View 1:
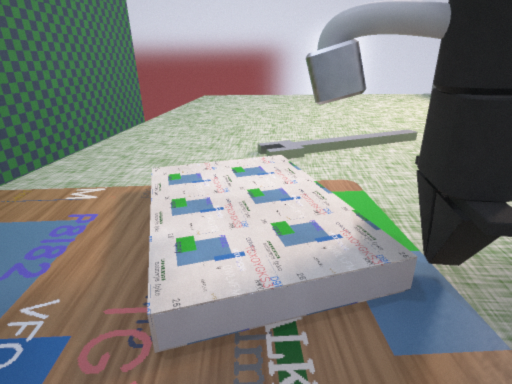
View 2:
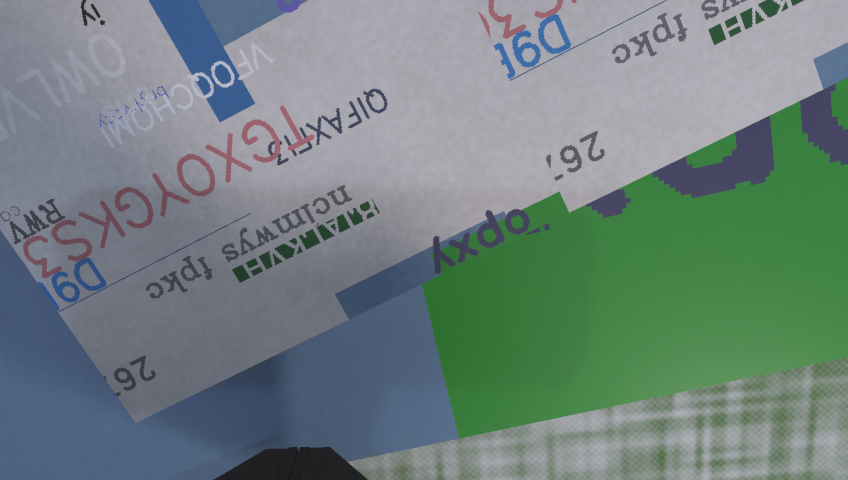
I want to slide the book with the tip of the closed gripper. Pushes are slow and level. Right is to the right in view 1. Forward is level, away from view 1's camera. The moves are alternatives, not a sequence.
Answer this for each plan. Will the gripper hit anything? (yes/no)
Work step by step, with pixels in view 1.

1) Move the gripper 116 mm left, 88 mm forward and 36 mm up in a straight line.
Path of the gripper's tip: (440, 260) to (242, 158)
Height above the table: 9 mm to 45 mm
After 24 mm, a finger hits the book at (390, 236).
Answer: yes

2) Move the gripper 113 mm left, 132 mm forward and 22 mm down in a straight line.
Path of the gripper's tip: (440, 260) to (248, 202)
Height above the table: 9 mm to -13 mm
After 27 mm, a finger hits the book at (389, 235).
Answer: yes
